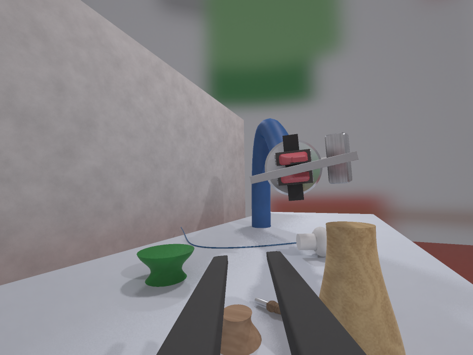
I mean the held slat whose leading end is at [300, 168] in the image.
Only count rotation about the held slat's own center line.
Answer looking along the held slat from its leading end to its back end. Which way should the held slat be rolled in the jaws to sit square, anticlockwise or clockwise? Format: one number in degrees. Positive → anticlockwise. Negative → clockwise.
-8
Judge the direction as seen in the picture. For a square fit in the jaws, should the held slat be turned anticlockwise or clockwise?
Clockwise
